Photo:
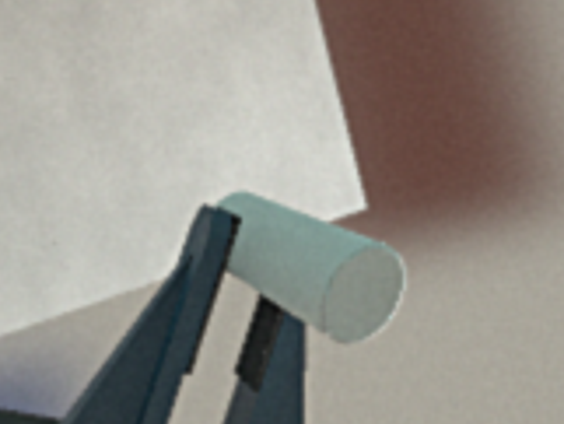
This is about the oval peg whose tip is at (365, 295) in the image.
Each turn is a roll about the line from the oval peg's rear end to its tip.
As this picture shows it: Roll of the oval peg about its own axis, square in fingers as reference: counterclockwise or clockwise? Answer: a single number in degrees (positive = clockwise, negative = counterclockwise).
15
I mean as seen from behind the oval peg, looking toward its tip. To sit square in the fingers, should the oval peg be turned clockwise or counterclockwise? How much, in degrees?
Clockwise, 15 degrees
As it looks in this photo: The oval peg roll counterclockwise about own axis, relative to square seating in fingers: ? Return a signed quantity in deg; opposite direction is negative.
-15
